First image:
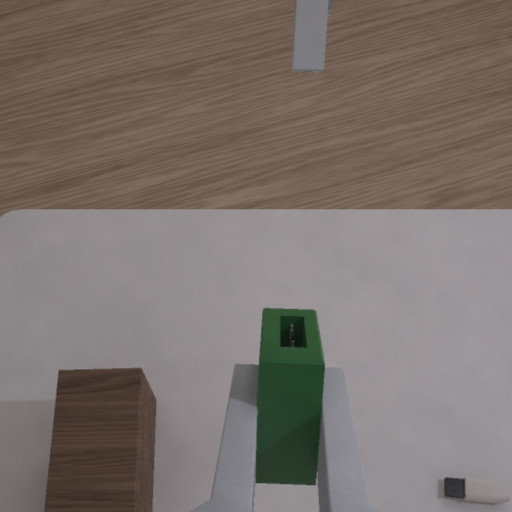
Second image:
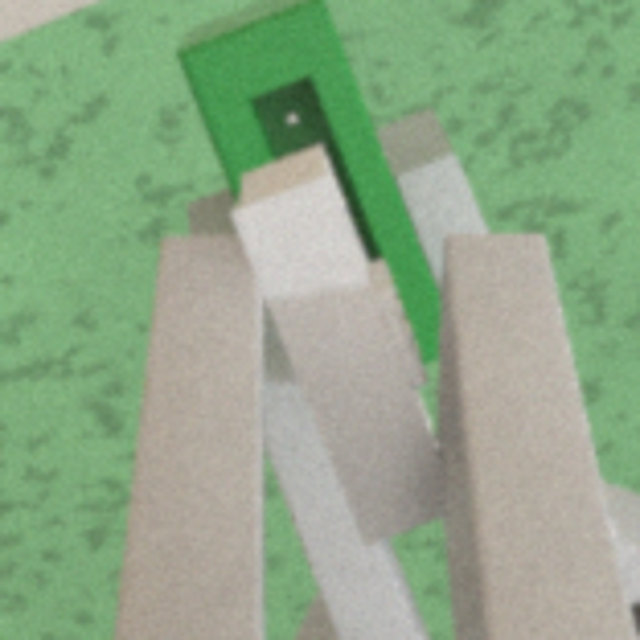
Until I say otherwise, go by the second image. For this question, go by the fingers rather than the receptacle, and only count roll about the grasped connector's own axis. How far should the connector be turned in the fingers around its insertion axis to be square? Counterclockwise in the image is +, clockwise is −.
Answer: -21°
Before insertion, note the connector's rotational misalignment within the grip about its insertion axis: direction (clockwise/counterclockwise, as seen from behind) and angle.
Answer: Counterclockwise, 21°
